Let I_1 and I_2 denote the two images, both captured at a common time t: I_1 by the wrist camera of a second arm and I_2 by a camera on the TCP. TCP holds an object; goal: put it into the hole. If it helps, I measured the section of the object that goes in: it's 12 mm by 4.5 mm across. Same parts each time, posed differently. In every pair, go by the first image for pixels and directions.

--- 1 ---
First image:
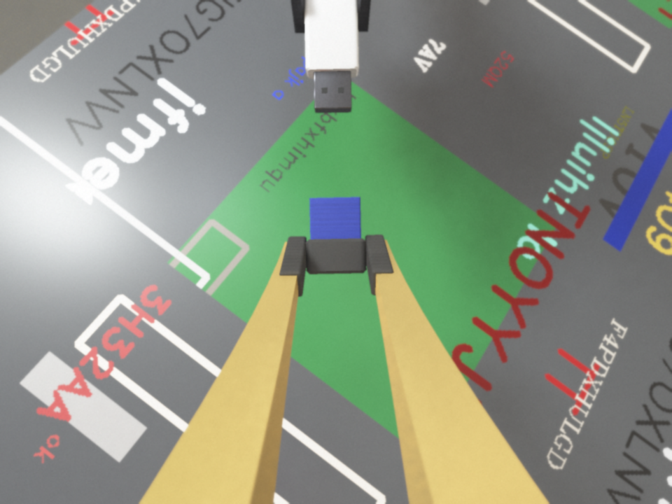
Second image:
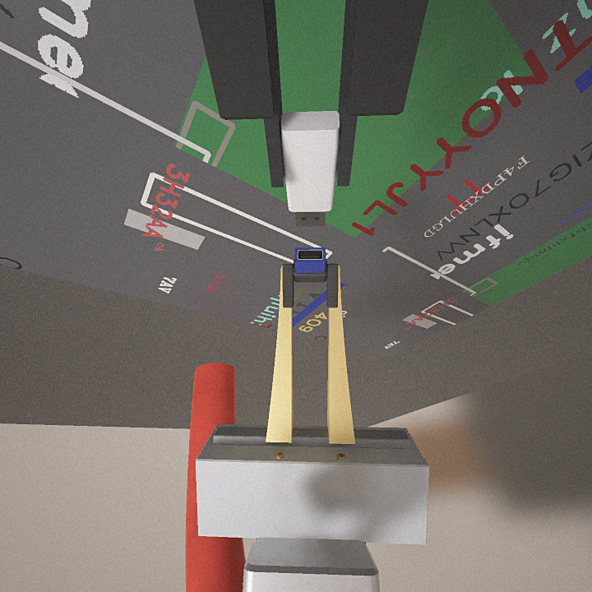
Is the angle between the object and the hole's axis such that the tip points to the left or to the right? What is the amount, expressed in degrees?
0 deg
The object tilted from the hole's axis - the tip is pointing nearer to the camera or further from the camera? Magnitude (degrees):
0 deg
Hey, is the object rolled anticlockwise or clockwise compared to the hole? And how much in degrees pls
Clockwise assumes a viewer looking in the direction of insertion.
0 deg
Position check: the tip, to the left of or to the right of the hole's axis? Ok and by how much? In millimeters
0.0 mm
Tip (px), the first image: (333, 110)
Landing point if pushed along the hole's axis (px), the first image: (335, 199)

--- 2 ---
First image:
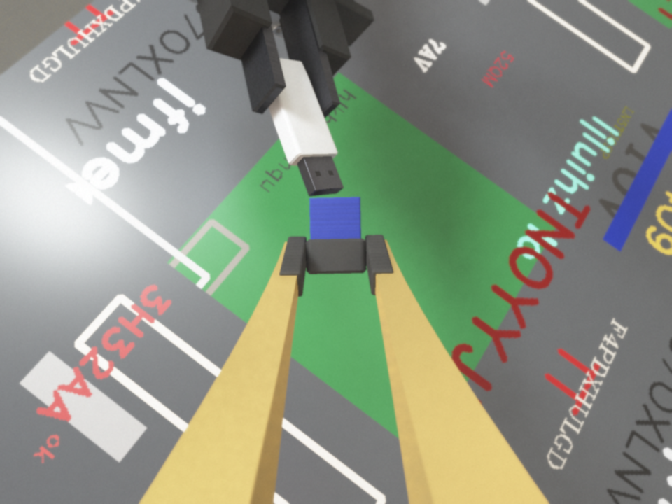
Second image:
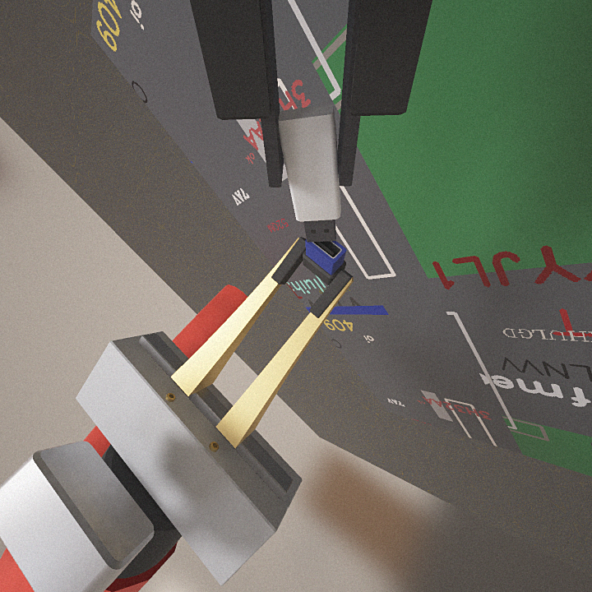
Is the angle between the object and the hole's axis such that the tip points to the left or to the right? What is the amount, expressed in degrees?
19 deg right
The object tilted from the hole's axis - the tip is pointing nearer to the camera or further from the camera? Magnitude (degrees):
10 deg nearer
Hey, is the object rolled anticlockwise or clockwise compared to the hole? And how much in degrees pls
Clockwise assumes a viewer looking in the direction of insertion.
38 deg anticlockwise
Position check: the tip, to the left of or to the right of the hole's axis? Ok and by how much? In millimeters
2.6 mm left
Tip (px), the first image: (326, 192)
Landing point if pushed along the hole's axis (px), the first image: (326, 199)

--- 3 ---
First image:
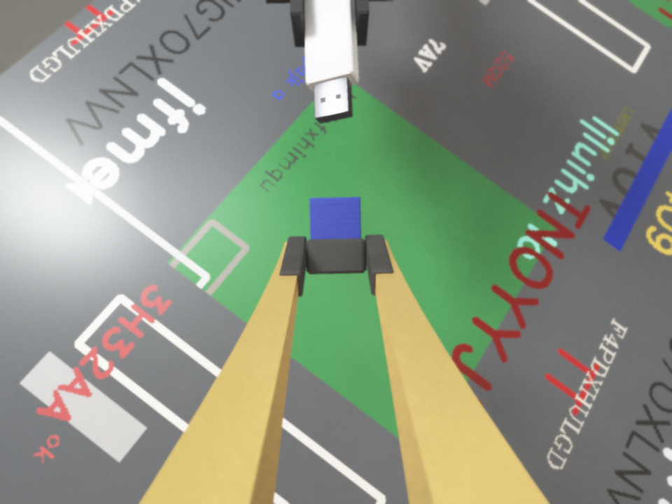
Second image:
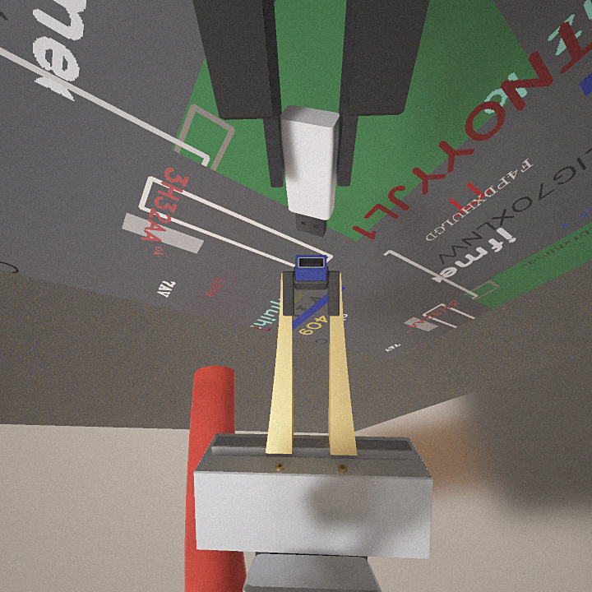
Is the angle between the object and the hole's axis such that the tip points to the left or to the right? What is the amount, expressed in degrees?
1 deg right
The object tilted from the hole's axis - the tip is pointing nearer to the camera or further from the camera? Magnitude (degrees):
8 deg nearer
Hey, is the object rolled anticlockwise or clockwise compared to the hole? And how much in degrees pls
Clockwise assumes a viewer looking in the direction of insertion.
20 deg clockwise
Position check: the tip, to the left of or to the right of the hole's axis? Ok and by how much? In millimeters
0.1 mm right
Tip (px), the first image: (333, 117)
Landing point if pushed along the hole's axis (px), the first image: (335, 199)

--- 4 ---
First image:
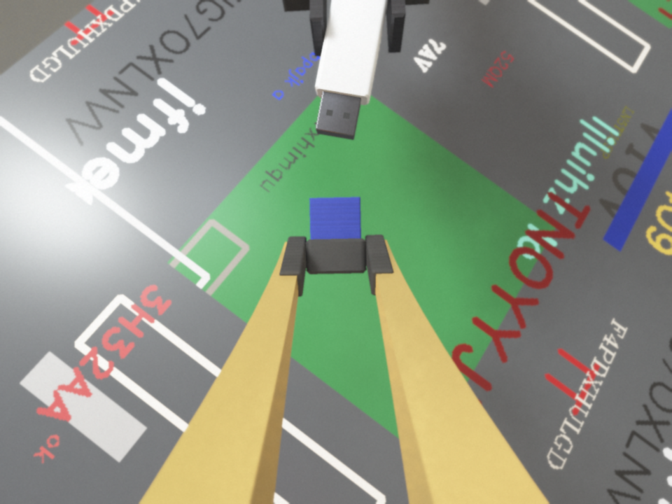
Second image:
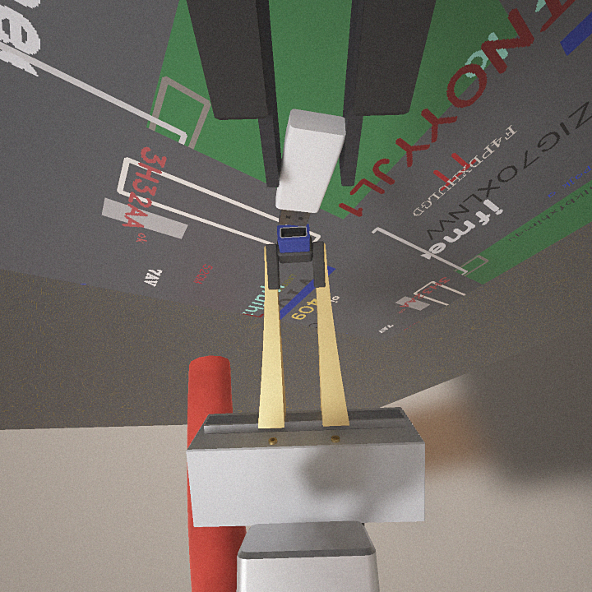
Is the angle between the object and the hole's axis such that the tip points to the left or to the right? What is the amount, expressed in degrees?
12 deg left
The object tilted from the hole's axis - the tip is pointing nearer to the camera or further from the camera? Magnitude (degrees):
1 deg nearer
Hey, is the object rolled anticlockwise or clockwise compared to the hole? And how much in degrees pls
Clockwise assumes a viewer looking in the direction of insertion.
3 deg clockwise
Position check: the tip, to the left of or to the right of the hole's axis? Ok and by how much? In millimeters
0.4 mm right
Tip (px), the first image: (334, 134)
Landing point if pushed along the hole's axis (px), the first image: (336, 196)

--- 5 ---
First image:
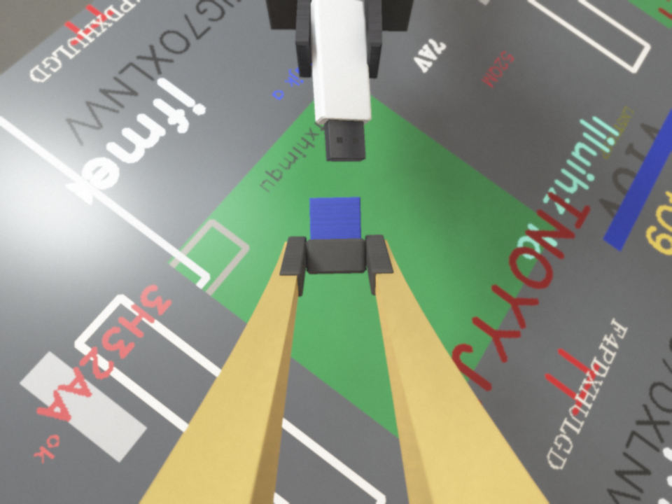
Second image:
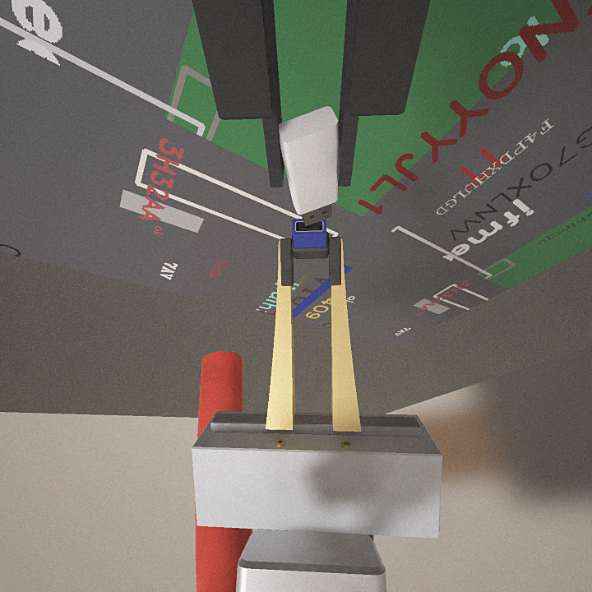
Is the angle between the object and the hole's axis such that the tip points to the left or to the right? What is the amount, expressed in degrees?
2 deg right
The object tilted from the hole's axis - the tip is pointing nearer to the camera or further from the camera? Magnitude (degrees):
2 deg further
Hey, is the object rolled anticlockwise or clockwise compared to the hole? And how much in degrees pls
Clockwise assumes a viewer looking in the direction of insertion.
20 deg anticlockwise
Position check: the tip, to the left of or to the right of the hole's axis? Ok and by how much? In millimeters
3.8 mm right
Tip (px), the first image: (346, 160)
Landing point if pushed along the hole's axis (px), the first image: (346, 197)
